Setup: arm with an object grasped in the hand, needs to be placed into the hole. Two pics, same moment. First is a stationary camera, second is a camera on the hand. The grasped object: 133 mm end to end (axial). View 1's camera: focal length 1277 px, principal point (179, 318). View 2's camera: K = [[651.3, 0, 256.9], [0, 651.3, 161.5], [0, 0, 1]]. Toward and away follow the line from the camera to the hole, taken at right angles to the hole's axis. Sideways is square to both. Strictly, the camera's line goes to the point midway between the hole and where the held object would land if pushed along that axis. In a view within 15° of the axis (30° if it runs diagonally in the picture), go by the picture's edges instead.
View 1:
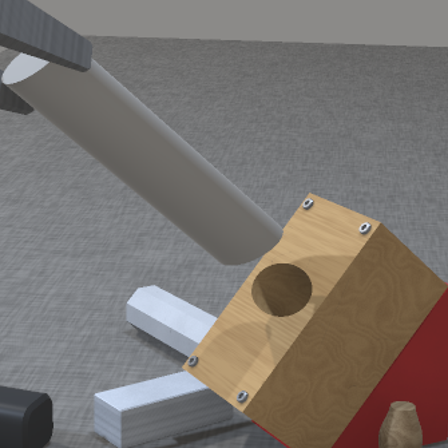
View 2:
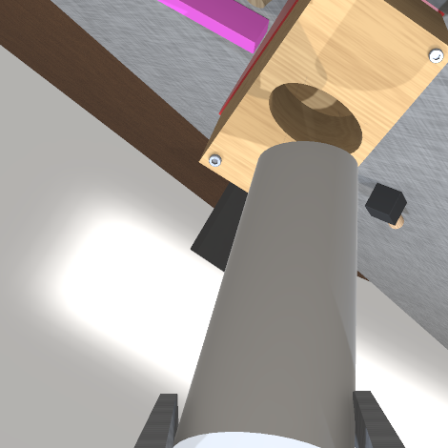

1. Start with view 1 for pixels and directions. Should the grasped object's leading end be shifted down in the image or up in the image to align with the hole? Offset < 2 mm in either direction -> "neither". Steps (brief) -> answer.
Tip at (249, 244), hole at (281, 289)
Gap along the axis ≈ 26.5 mm
Pushed straight in, it lands at (286, 275)
Its miss has a component of 14.0 px up in the image
Scale that way ≈ 2.21 px/mm
Offset = 14.0 / 2.21 = 6.3 mm
Final answer: Down
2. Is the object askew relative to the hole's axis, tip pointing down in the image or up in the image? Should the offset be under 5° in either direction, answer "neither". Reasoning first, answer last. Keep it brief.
Tip at (249, 244)
50 mm back along its center line: (174, 180)
If it were straight, that would be at (174, 181)
The difference has a component of 0.8 px up in the image
At about 2.37 px/mm, that's 0.8 / 2.37 = 0.3 mm
Its back end leans asin(0.3 / 50) = 0° that way
Final answer: neither
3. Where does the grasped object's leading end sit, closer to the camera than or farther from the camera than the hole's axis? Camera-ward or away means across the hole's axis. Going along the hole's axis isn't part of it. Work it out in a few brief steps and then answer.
View 1: tip at (249, 244), hole at (281, 289)
View 2: tip at (307, 165), hole at (315, 120)
Let g be the gap along the axis, d the offset away from view 1's camera, and s the offset downward in view 1
s ≈ -6.4 mm
In view 1 it looks 23.5 mm out along the axis: 0.81 g + 0.59 d = 23.5
In view 2 it looks -0.6 mm across the axis (right is positive): 0.83 d + 0.56 s = -0.6
Solving: g = 26.4 mm, d = 3.6 mm
Final answer: Farther
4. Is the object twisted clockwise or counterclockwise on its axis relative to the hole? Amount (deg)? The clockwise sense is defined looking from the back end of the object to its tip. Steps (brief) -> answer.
Across its tip, its midline runs from (244, 263) to (254, 226)
Matched to the hole, that would run from (236, 263) to (263, 226)
So it's rolled about 34° counterclockwise
Final answer: 34° counterclockwise
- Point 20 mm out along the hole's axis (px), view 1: (253, 266)
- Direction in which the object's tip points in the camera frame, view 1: [0.66, 0.51, 0.55]
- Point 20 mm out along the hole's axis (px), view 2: (312, 141)
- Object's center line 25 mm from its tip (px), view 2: (302, 198)
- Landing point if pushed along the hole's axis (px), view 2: (311, 135)
